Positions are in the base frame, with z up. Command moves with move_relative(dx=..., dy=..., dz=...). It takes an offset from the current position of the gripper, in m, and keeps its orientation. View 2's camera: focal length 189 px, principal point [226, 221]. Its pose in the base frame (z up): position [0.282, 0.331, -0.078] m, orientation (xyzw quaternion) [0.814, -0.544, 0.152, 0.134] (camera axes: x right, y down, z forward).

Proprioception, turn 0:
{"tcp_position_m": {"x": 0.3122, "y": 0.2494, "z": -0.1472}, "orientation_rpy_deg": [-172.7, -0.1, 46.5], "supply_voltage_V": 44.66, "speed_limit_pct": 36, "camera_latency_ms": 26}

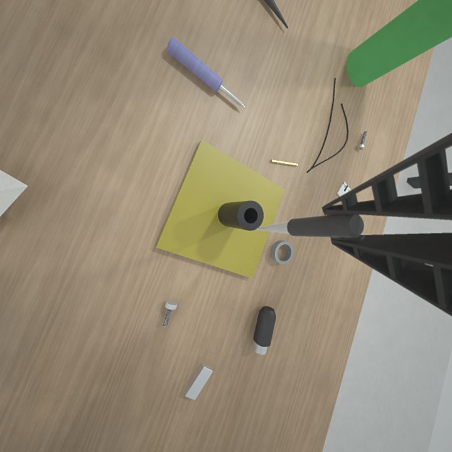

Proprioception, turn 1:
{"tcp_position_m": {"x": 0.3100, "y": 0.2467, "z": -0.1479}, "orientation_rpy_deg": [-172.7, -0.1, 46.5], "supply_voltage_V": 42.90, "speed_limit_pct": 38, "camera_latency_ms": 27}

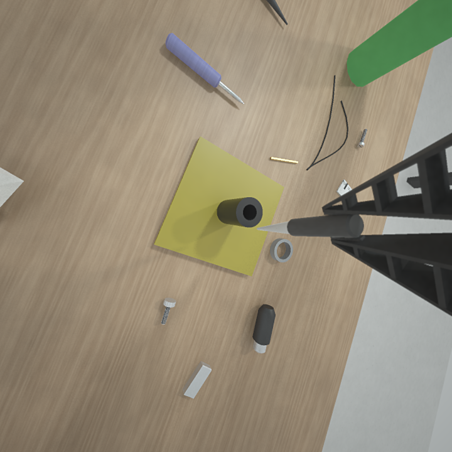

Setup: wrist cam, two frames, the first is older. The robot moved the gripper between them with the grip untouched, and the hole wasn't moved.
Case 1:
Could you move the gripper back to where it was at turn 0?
move_relative(dx=0.0022, dy=0.0027, dz=0.0007)
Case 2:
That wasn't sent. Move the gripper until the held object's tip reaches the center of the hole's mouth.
move_relative(dx=0.0113, dy=0.0107, dz=-0.0047)
